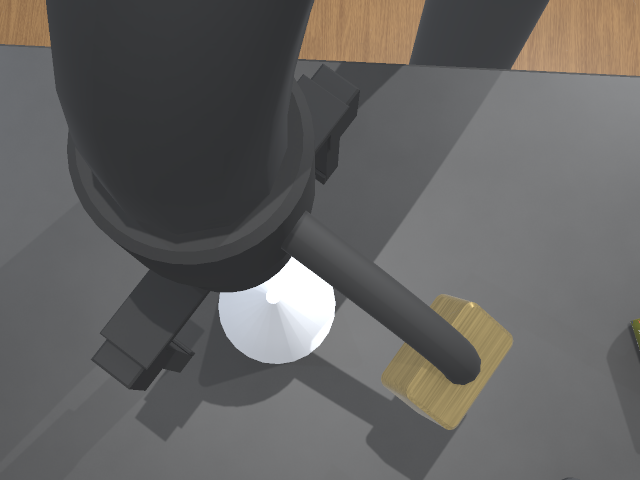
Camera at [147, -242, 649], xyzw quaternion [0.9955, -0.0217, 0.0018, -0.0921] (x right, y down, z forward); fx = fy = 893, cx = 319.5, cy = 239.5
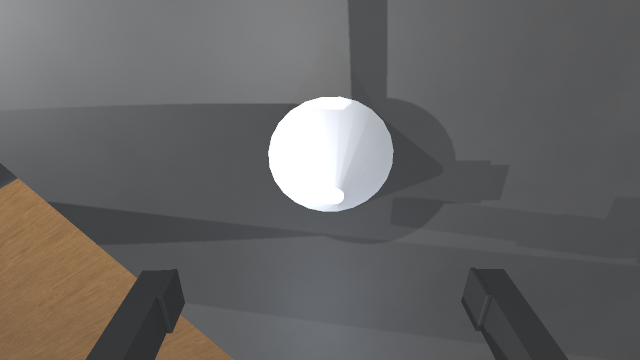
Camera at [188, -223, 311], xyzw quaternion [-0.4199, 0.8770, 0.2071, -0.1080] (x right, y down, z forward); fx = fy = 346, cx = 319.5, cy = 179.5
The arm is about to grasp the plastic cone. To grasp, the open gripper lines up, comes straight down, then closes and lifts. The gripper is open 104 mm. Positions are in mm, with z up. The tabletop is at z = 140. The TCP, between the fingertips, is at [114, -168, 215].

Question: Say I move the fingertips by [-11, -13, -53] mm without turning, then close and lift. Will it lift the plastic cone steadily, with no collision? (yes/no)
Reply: no

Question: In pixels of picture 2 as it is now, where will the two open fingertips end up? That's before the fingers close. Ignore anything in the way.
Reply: [251, 209] and [456, 209]

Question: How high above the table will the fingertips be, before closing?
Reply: 22 mm
